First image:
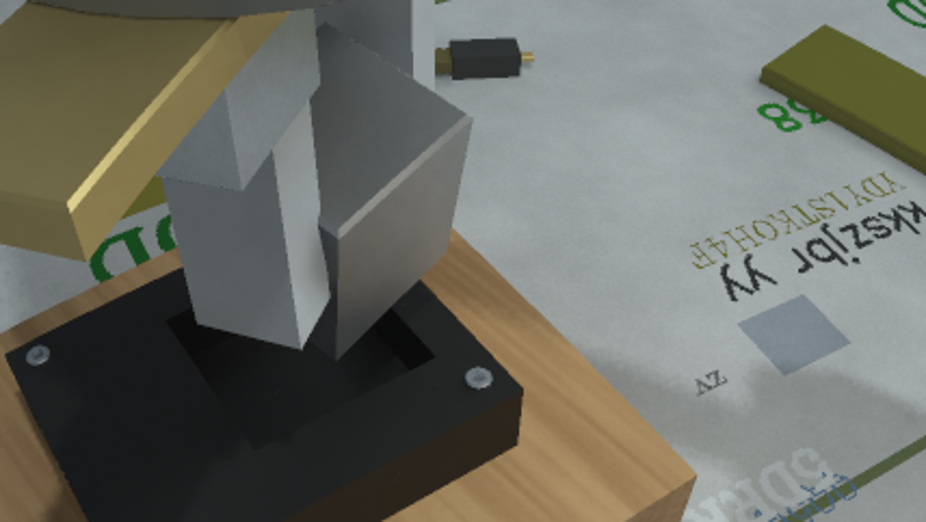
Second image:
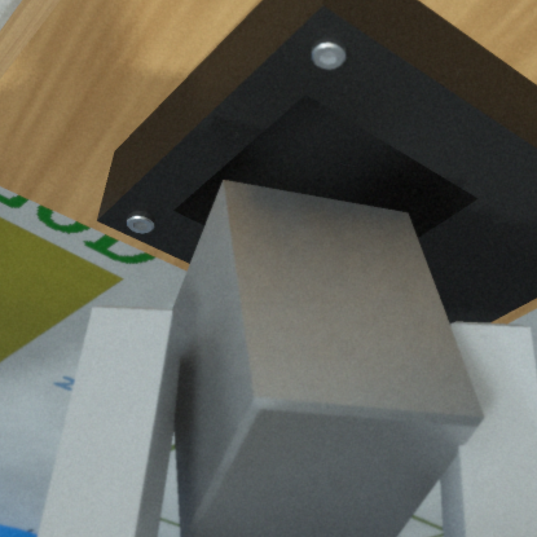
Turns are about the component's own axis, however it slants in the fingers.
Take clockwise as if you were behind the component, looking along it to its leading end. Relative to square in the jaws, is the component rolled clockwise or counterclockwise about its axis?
Clockwise
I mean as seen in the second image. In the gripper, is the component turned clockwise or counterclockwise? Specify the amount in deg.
Clockwise, 19 deg
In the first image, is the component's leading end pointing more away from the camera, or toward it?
Away
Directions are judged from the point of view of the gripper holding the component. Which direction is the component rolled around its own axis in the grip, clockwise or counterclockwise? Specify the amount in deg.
Clockwise, 19 deg
